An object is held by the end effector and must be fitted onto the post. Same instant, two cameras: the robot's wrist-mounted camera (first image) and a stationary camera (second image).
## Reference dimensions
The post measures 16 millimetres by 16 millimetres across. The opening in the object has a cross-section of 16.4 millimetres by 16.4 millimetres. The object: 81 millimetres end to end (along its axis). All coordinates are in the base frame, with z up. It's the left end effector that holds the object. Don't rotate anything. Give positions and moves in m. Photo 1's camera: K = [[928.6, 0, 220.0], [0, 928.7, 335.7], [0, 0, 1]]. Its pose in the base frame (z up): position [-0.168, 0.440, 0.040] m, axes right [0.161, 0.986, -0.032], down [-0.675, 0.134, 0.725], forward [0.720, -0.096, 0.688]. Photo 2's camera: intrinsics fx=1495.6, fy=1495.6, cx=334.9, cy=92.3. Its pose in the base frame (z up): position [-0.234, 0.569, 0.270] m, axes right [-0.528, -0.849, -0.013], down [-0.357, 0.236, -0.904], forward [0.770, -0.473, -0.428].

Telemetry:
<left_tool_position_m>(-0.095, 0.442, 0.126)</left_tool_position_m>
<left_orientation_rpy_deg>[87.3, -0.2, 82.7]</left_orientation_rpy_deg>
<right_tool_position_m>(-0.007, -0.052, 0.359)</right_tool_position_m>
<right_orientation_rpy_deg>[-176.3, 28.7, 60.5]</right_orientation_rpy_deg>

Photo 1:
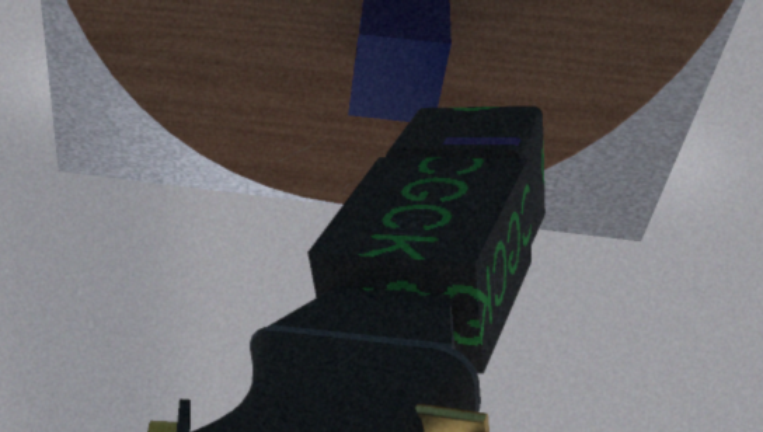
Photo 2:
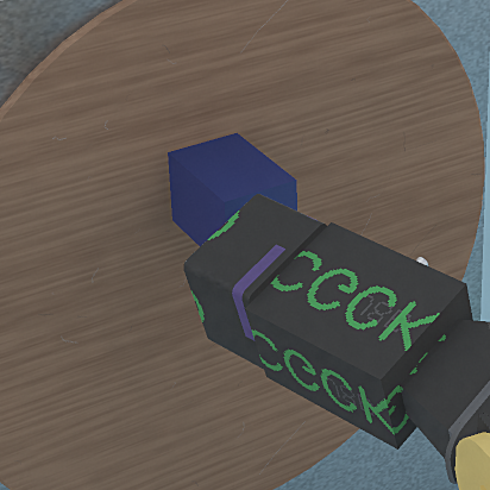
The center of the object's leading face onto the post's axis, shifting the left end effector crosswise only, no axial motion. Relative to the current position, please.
(0.000, -0.015, -0.005)
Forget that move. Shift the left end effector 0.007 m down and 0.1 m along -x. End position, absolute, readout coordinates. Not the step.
(-0.195, 0.442, 0.119)
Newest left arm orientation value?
[87.3, -0.2, 82.7]
